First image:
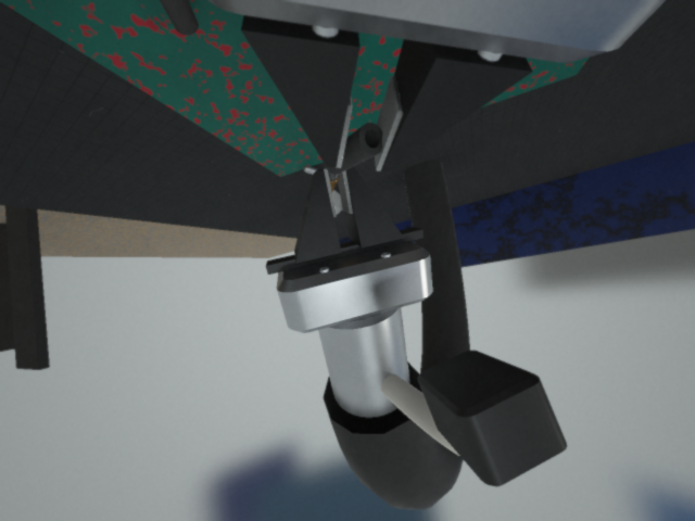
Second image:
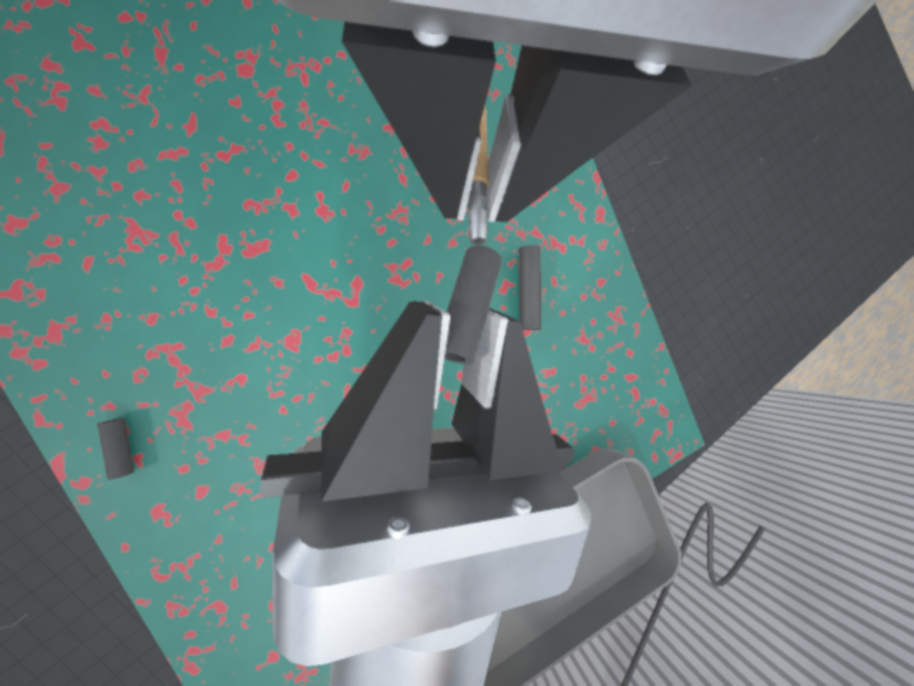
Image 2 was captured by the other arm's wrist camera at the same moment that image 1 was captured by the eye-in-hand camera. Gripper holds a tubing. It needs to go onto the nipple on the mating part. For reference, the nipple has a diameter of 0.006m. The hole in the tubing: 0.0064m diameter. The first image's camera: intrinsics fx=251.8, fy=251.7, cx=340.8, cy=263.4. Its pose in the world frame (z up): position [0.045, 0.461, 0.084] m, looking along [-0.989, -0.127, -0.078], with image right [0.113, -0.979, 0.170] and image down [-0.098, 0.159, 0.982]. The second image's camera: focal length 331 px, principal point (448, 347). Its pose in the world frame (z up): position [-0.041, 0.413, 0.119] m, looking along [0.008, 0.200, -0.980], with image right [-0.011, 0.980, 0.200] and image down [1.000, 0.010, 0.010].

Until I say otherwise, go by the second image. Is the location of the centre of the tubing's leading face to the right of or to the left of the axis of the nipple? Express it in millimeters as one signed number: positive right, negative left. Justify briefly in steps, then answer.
Leading end at (483, 256), nipple at (478, 241)
Gap along the axis ≈ 4.6 mm
Pushed straight on, it lands at (483, 241)
Its miss has a component of 4.8 px right
Scale that way ≈ 3.48 px/mm
Offset = 4.8 / 3.48 = 1.4 mm
Final answer: 1.4
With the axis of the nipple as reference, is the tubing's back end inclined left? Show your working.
Leading end at (483, 256)
30 mm back along its center line: (455, 352)
If it were straight, that would be at (488, 360)
The difference has a component of 31.8 px left
At about 3.73 px/mm, that's 31.8 / 3.73 = 8.5 mm
Its back end leans asin(8.5 / 30) = 16° that way, so its leading end points right
Final answer: yes
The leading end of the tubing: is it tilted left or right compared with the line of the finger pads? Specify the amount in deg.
right, 19 degrees
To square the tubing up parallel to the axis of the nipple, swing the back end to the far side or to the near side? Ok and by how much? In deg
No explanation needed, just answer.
far side, 11 degrees
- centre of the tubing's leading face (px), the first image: (334, 162)
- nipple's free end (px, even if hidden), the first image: (336, 165)
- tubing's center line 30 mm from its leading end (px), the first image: (370, 140)
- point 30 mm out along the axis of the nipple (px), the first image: (346, 139)
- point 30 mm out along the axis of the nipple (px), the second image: (482, 343)
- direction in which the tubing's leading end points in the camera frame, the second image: [0.28, -0.92, 0.29]
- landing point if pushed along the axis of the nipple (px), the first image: (333, 165)
